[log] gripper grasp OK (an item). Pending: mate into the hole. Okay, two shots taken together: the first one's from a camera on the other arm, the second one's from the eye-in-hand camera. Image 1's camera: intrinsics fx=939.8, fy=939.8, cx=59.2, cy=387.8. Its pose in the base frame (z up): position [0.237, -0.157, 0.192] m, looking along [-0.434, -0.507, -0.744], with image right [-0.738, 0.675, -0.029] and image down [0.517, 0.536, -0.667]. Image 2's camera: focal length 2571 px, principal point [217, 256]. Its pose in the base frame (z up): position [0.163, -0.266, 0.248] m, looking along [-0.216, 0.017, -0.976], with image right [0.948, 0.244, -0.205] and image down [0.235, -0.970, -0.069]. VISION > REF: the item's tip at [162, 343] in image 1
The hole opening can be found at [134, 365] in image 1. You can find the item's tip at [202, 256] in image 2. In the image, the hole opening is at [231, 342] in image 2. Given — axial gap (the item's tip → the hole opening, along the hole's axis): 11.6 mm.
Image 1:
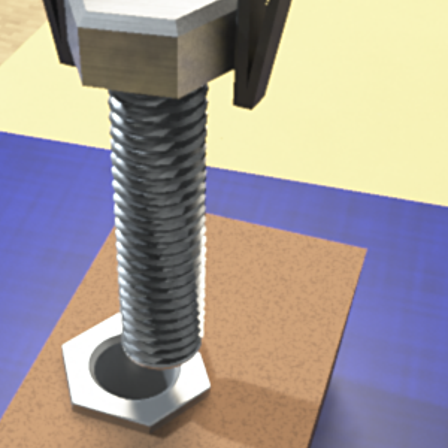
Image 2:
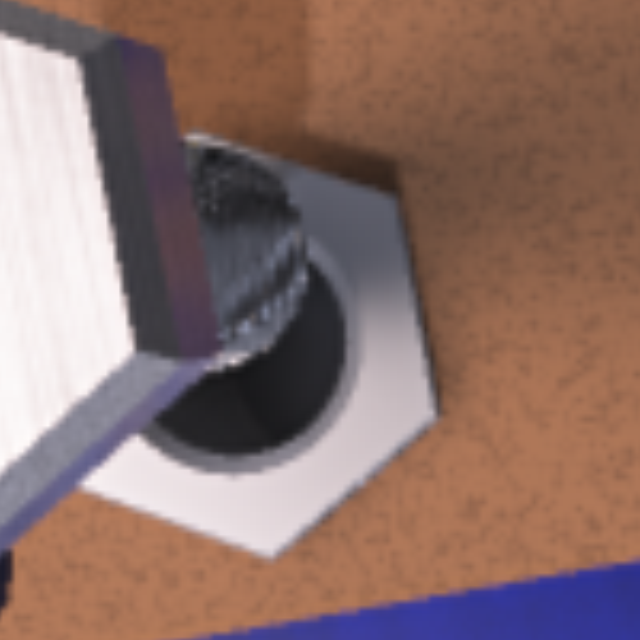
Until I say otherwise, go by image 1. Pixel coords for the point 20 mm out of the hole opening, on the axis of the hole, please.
[137, 308]
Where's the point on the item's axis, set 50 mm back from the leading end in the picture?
[159, 168]
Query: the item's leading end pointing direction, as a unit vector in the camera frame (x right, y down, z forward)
[0.09, 0.69, 0.72]
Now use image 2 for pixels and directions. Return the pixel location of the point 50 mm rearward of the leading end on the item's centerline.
[53, 256]
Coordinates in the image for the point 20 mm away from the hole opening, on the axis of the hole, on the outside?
[184, 334]
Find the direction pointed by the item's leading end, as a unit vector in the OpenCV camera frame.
[0.20, 0.00, 0.98]
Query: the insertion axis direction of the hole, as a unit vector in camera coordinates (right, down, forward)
[0.21, 0.07, 0.98]
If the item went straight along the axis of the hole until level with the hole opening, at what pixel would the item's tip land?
[228, 264]
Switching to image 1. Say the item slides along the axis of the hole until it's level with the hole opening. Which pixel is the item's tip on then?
[159, 375]
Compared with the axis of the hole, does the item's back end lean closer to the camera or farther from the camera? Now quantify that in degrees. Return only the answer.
farther, 1 deg
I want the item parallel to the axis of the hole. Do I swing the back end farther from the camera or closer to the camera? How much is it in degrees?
closer, 1 deg
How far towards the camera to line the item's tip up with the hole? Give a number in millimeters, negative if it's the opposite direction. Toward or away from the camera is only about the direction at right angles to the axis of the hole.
-3.0
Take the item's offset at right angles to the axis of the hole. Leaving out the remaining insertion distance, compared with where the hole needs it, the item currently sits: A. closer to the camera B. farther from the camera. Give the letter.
A
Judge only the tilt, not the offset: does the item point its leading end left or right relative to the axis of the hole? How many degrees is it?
right, 4 deg
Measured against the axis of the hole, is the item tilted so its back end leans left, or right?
left
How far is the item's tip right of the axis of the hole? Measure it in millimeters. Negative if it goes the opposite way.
6.5
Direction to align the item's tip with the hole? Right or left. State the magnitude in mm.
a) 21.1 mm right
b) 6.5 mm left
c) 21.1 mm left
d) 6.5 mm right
b
